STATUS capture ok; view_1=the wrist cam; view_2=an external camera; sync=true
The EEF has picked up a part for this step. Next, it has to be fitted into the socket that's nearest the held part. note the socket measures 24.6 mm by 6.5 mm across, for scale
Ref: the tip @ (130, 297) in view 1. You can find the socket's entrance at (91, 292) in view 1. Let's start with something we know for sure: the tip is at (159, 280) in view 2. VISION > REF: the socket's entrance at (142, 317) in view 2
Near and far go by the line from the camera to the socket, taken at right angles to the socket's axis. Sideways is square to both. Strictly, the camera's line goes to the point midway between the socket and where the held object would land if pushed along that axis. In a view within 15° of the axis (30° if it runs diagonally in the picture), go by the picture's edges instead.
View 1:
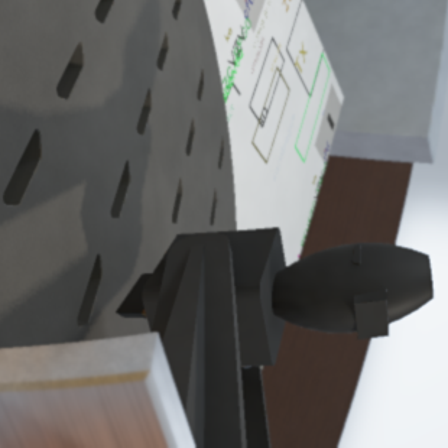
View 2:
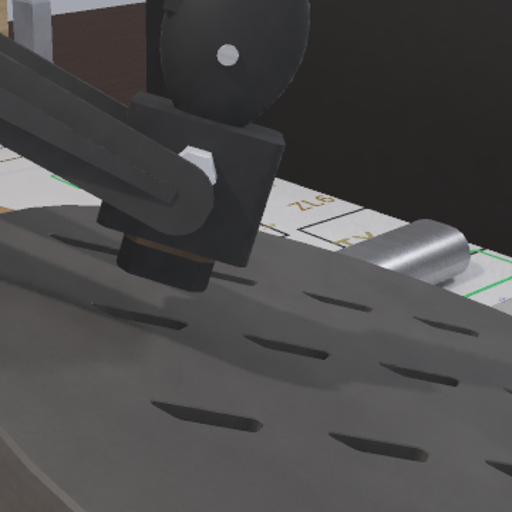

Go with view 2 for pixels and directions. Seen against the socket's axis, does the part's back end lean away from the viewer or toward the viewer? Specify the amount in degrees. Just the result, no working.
0.6 degrees away
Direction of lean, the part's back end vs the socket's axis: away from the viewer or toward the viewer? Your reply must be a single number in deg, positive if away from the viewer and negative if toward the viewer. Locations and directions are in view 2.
0.6
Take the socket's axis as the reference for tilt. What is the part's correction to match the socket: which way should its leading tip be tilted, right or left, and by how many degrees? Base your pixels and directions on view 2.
Left, 2.5 degrees
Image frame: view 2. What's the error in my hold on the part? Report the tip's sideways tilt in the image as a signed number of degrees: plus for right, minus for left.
2.5°
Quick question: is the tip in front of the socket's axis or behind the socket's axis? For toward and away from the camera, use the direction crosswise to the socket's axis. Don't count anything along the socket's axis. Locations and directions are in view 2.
In front
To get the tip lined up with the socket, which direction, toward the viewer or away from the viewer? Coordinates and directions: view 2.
Away
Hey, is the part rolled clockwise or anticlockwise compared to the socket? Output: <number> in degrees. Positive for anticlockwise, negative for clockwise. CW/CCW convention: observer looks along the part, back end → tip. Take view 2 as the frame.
-23.0
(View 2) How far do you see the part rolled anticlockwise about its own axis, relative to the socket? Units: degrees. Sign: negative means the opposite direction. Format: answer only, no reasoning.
-23.0
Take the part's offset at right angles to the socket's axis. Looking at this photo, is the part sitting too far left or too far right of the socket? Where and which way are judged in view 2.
It's sitting too far right.
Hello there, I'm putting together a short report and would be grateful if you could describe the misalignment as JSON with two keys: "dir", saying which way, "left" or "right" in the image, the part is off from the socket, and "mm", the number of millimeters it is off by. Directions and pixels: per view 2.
{"dir": "right", "mm": 0.9}
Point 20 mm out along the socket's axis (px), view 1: (162, 292)
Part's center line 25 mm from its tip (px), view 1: (221, 296)
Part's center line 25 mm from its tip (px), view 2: (190, 178)
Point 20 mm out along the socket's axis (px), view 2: (169, 239)
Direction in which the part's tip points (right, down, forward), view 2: [-0.27, 0.94, 0.20]
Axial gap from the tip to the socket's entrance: 10.5 mm
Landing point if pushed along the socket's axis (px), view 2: (145, 321)
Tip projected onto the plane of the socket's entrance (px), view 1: (94, 297)
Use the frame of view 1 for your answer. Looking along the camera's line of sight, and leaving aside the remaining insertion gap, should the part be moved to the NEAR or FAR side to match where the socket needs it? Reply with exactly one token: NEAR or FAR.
NEAR
